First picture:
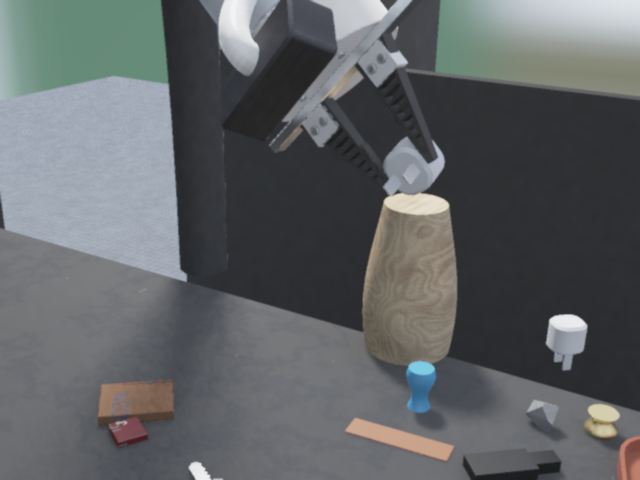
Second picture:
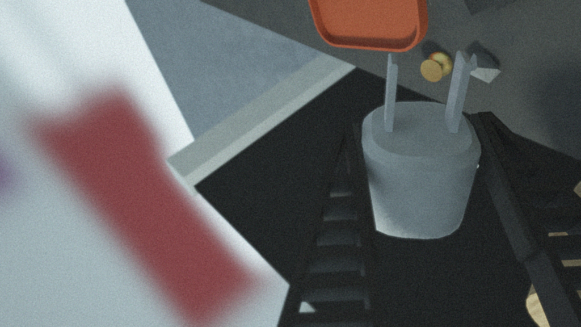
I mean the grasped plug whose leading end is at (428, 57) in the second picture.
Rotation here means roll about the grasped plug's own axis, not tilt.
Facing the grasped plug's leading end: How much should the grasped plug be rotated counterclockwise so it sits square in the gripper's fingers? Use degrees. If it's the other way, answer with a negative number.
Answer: +9
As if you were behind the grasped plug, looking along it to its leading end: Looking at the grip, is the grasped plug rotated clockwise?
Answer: no
